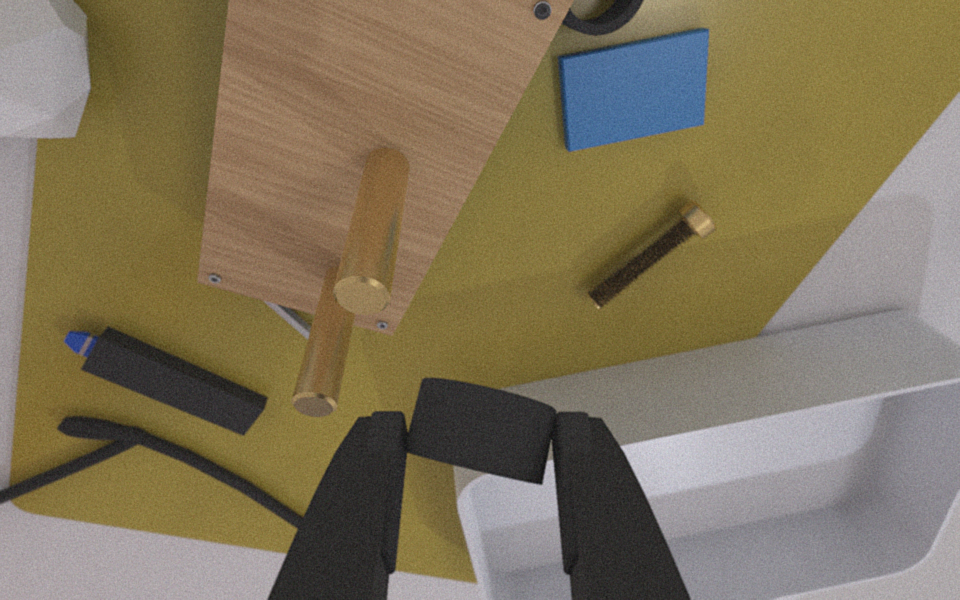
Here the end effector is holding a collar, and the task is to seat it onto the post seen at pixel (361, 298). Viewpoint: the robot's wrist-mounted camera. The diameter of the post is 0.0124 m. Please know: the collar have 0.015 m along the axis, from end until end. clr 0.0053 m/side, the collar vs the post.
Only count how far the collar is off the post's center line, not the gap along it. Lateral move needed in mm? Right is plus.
-29 mm
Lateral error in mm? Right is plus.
29 mm
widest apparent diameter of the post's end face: 49 px
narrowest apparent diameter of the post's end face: 32 px
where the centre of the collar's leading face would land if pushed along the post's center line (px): [488, 333]
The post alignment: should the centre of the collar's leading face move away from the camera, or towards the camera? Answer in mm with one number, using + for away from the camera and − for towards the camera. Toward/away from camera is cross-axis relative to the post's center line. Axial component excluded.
-8
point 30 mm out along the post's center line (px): [336, 420]
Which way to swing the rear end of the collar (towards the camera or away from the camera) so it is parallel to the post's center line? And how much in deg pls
28° towards
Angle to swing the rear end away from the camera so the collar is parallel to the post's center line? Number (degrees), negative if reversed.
-28
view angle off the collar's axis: 84°
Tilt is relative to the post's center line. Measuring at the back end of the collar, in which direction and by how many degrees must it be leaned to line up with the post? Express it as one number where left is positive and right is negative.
-10°
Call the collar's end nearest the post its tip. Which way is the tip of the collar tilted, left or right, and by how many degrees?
Right, 10 degrees
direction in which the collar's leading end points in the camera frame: [0.23, -0.94, 0.26]
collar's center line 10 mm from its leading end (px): [478, 441]
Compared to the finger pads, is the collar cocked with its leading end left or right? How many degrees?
13° right
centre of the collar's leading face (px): [488, 394]
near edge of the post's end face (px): [360, 282]
